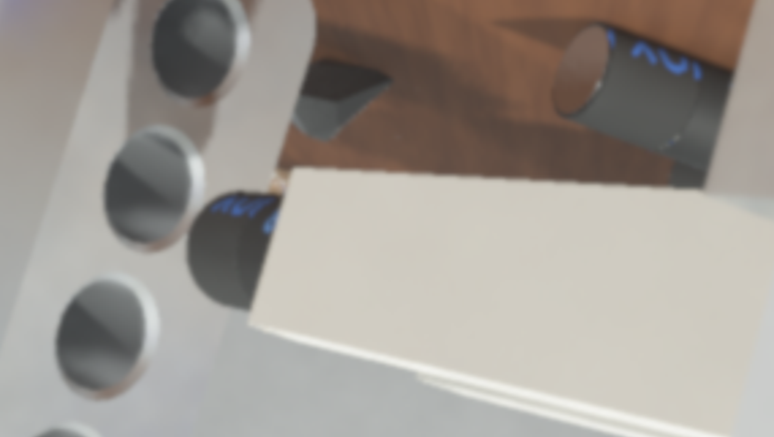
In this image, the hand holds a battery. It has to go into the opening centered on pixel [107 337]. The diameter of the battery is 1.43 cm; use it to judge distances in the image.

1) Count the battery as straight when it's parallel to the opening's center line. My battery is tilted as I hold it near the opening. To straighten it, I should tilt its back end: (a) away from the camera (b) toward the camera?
a
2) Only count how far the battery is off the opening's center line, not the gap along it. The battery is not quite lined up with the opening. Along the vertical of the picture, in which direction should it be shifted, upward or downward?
Downward
